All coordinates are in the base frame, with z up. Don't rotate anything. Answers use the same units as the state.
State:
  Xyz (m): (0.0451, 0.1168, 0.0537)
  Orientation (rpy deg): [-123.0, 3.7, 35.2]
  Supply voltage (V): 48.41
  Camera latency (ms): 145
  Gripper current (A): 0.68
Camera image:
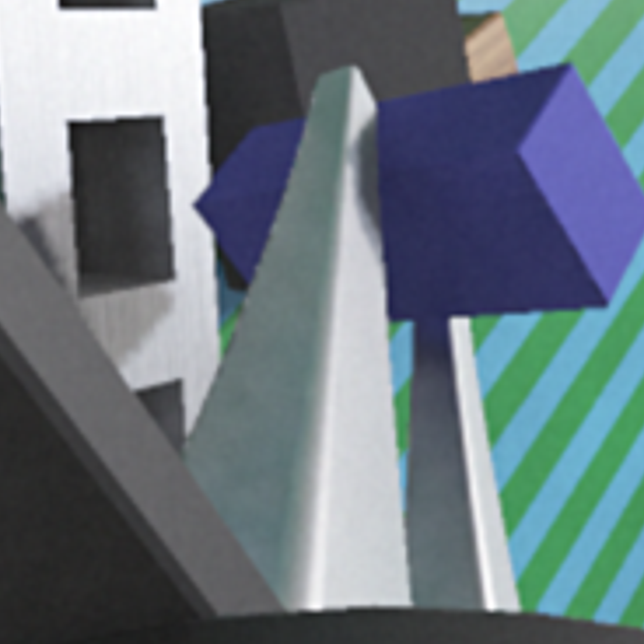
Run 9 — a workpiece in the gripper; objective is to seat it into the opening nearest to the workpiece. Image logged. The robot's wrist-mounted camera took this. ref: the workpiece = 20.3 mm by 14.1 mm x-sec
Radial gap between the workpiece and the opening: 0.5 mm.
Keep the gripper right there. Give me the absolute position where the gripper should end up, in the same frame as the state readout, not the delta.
(0.0451, 0.1168, 0.0537)
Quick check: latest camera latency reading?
145 ms
